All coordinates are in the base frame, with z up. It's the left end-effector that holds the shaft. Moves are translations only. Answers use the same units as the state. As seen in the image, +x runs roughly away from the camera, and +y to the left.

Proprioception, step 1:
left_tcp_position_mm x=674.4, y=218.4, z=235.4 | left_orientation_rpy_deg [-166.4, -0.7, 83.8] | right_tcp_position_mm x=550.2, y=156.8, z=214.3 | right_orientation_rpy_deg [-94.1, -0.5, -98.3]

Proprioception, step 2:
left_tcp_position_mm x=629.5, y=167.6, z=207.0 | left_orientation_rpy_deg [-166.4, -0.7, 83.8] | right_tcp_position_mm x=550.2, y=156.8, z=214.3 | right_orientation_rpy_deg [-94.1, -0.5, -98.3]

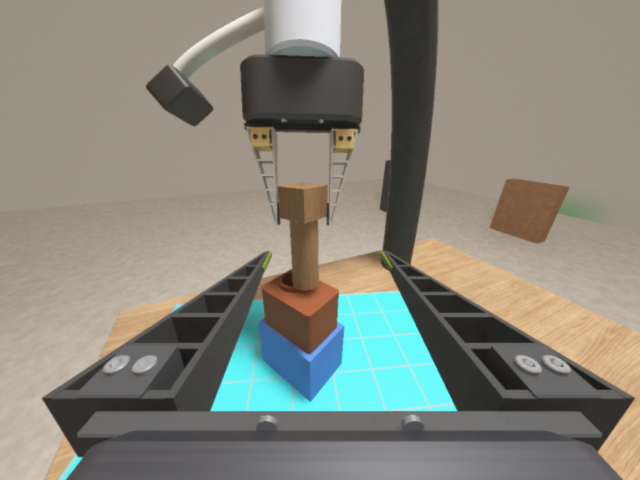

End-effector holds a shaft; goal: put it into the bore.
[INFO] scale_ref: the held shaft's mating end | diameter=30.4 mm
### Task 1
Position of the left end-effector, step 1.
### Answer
x=674.4, y=218.4, z=235.4
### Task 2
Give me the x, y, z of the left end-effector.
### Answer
x=629.5, y=167.6, z=207.0
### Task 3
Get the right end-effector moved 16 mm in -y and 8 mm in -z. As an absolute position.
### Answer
x=550.2, y=140.8, z=206.3
